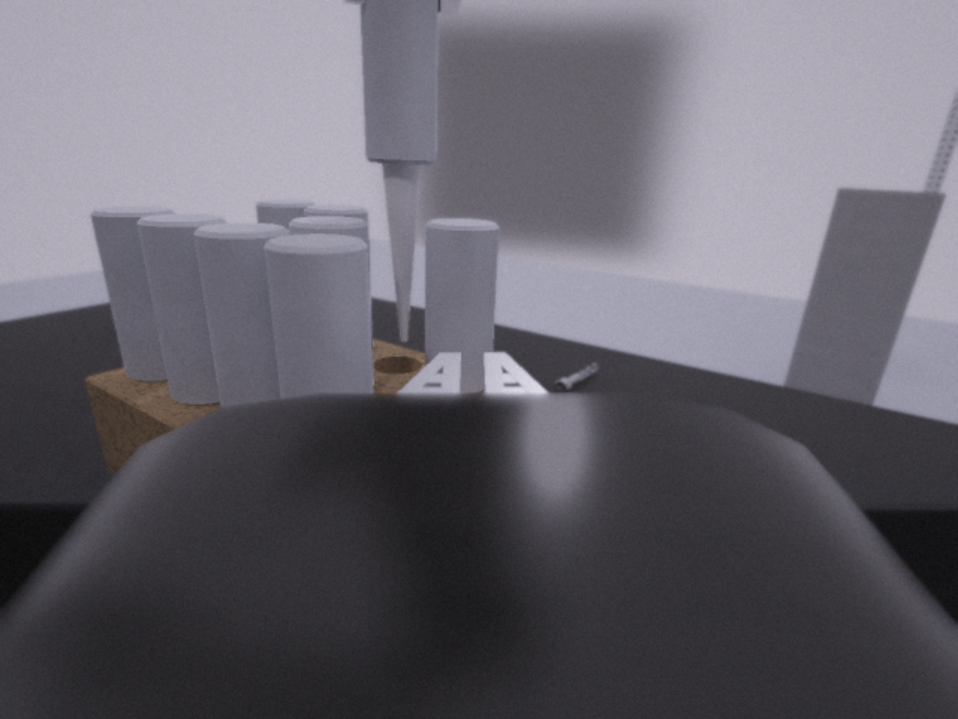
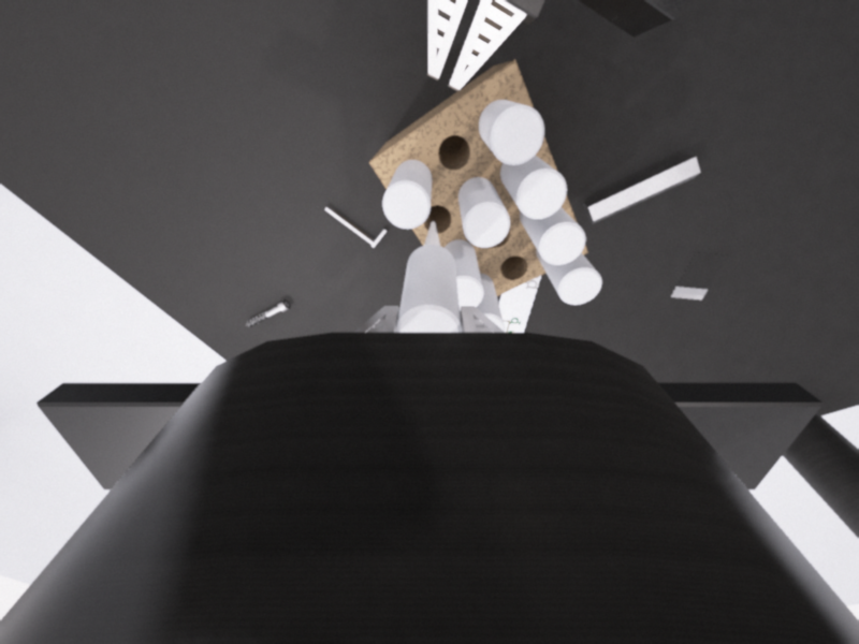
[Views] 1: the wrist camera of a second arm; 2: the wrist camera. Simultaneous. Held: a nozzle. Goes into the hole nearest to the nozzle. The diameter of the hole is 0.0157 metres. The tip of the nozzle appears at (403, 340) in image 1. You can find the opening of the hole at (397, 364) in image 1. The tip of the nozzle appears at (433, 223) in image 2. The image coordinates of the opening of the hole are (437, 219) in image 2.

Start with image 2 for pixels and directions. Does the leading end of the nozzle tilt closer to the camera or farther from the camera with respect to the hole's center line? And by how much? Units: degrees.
0.0°
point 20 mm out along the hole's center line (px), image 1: (396, 302)
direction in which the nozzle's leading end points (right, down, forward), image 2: [0.02, -0.57, 0.82]
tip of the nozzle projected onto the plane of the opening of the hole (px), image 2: (433, 218)
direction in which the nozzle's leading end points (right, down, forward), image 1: [-0.03, 0.92, 0.38]
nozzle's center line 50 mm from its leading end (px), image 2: (431, 265)
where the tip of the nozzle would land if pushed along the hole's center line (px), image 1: (404, 364)
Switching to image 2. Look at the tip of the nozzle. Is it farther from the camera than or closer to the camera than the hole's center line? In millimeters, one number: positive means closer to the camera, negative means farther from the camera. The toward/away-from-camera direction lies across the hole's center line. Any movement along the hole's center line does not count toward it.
0.6
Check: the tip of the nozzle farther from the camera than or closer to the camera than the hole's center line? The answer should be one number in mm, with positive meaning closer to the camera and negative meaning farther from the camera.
0.6
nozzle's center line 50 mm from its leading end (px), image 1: (401, 168)
